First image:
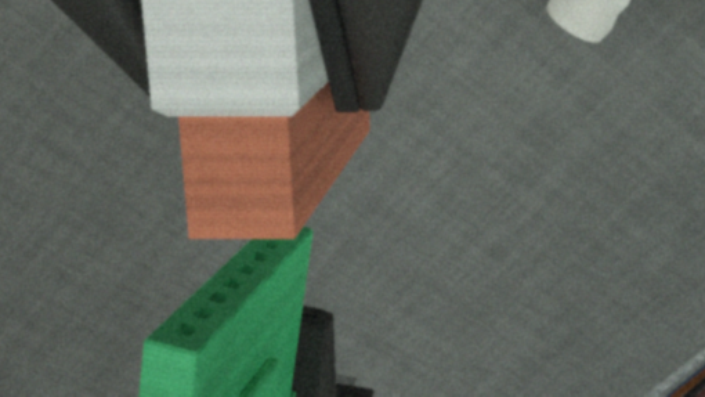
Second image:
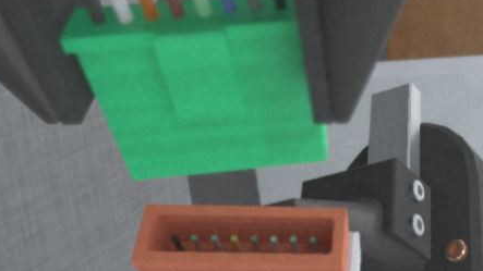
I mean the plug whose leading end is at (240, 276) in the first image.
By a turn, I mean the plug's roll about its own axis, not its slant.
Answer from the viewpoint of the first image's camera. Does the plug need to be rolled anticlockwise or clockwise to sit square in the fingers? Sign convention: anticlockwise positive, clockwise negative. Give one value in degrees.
8

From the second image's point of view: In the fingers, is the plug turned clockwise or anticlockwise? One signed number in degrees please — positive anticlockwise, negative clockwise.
8

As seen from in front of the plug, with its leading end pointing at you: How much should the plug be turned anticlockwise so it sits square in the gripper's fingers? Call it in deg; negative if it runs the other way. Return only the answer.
8
